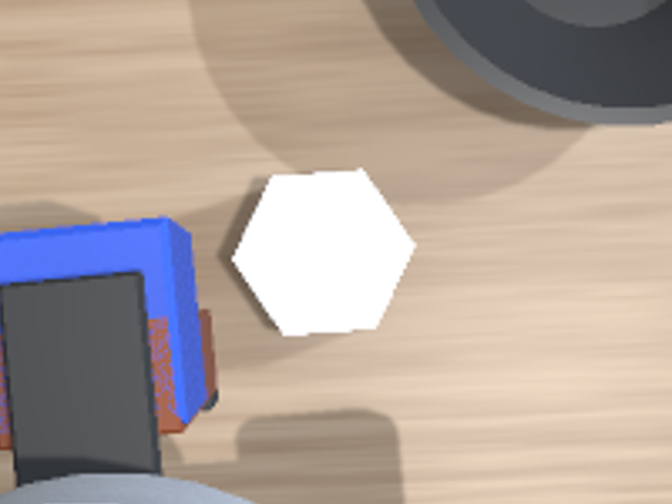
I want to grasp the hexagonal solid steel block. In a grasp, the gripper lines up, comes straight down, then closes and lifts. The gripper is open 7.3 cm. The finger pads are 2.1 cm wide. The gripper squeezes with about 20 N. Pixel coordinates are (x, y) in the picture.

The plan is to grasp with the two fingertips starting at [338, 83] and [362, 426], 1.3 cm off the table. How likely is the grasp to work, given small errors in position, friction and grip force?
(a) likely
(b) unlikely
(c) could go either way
a
